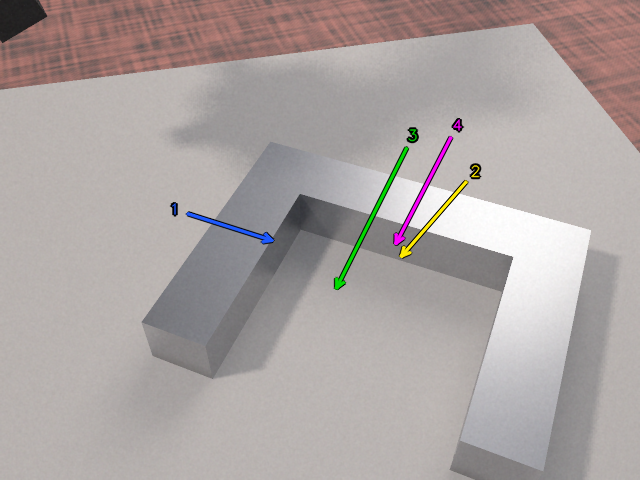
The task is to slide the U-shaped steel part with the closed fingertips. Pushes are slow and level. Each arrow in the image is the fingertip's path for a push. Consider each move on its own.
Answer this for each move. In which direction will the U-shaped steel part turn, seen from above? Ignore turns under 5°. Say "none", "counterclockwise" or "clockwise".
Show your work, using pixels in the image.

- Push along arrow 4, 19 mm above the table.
Center of mass: (387, 269)
Path: (450, 137) to (396, 243)
Looking along the push, its line passes 1 mm right of the center of mass.
That leaves almost no lever to turn it.
Answer: none

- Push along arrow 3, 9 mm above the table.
Center of mass: (387, 269)
Path: (406, 148) to (336, 287)
Looking along the push, its line passes 19 mm right of the center of mass.
Pushing on the right turns it counterclockwise.
Answer: counterclockwise
